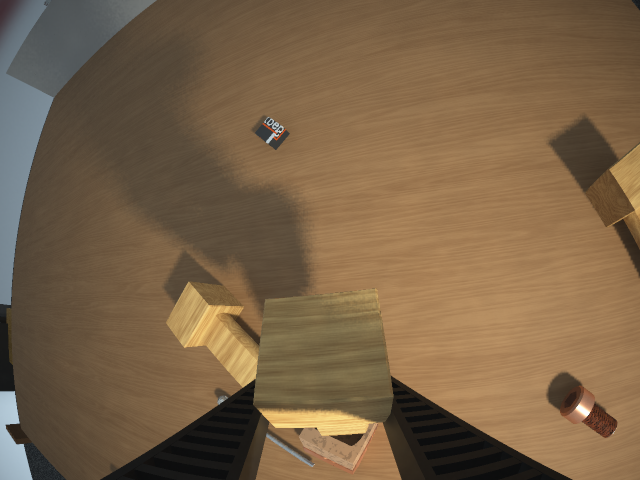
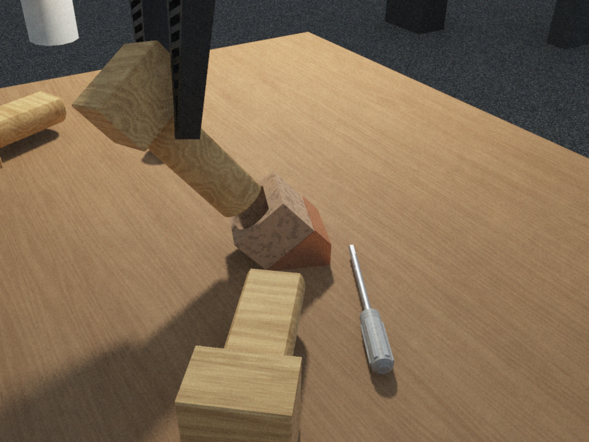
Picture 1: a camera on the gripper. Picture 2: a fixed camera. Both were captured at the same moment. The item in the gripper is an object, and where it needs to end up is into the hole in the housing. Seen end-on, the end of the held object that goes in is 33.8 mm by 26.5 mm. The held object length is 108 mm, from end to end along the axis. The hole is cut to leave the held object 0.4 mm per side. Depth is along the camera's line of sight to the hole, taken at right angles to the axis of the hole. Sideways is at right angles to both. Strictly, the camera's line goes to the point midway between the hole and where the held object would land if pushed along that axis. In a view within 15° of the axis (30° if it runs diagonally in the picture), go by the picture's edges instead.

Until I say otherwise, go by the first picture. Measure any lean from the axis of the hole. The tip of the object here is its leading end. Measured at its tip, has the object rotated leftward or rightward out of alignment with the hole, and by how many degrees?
Rightward, 3°
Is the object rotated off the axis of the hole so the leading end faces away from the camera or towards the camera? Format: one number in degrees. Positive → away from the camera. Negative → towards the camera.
2
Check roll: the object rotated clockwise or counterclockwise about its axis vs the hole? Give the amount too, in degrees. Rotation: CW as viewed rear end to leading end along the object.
30° counterclockwise
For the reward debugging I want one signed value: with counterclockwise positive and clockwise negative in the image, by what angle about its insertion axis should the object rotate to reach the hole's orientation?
-30°
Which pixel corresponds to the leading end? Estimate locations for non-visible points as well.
(343, 421)
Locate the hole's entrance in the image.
(339, 425)
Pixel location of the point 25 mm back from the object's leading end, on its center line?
(339, 410)
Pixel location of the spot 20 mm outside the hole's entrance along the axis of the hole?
(339, 416)
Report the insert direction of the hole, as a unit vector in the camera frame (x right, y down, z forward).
[0.09, 0.77, 0.63]
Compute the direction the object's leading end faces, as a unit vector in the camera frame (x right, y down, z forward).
[0.15, 0.74, 0.65]
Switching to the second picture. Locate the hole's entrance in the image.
(254, 206)
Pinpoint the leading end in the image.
(242, 196)
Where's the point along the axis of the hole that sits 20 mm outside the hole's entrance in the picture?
(232, 188)
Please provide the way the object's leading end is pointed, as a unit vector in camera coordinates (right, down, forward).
[0.59, 0.58, 0.56]
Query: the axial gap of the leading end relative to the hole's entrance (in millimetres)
10.0
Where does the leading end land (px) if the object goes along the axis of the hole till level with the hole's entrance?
(252, 205)
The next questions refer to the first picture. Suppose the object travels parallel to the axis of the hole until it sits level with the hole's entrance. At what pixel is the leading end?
(343, 425)
